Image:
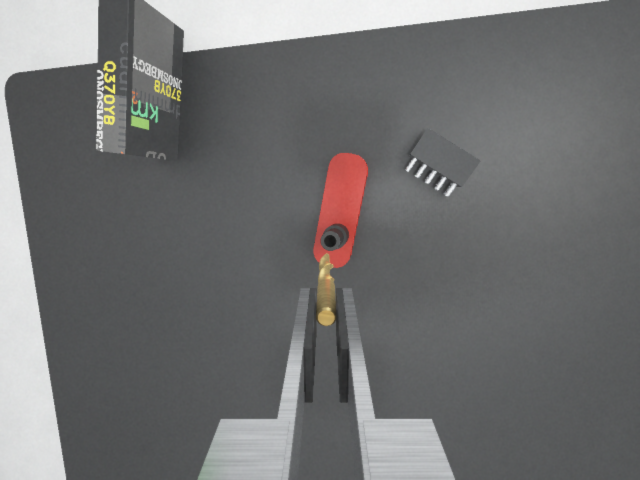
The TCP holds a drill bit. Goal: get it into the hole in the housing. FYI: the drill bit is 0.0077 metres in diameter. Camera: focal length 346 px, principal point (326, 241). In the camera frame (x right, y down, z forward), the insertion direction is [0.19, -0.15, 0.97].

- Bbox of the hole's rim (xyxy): [324, 235, 336, 247]

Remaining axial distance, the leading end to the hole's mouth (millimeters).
Hard to tell when looking along the axis: about 20 to 44 mm. A look from the side would help.
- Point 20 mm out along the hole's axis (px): (324, 246)

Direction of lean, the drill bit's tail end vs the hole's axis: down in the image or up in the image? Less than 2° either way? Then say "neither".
Down

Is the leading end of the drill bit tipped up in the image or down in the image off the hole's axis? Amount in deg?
Up, 7°

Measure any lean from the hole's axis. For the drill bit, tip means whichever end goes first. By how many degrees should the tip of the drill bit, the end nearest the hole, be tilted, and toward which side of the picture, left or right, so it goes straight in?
11° to the right

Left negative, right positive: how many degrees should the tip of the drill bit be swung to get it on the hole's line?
11°
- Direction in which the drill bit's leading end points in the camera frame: [0.00, -0.27, 0.96]
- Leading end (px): (326, 259)
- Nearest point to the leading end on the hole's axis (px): (318, 251)
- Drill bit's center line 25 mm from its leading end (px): (326, 276)
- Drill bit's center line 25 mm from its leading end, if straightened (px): (316, 270)

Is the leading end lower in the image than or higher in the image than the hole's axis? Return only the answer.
Lower

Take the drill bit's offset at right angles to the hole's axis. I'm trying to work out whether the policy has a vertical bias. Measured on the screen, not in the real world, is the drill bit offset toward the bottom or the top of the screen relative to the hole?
Bottom
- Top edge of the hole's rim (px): (330, 235)
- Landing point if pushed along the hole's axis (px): (337, 248)
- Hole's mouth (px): (330, 241)
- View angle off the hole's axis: 13°
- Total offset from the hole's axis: 6.5 mm
